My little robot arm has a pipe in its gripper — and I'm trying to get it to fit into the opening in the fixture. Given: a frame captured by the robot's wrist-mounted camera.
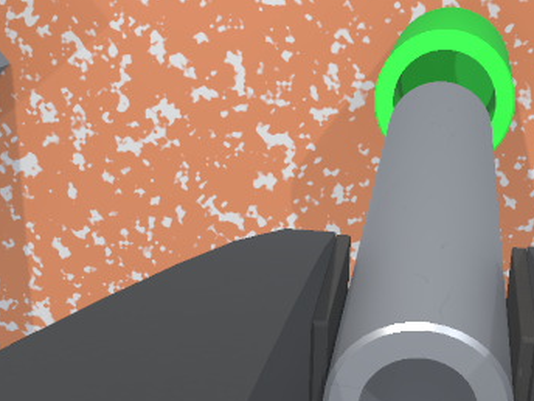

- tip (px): (439, 134)
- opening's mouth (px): (444, 102)
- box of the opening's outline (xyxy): [393, 49, 495, 153]
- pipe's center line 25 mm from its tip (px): (436, 174)
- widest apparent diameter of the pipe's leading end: 104 px
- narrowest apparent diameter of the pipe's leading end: 102 px

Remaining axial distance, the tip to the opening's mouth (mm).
Unclear from nearly end-on: about 20 to 45 mm. A side view would settle it.
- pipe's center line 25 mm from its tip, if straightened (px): (434, 164)
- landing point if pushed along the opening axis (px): (444, 106)
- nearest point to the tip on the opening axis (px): (439, 129)

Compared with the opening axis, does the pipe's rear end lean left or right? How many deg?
1° right

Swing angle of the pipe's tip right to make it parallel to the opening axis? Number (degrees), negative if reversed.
1

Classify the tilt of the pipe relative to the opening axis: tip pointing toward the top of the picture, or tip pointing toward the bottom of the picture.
up

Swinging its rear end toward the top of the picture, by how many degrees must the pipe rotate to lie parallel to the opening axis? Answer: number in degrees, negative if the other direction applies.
4
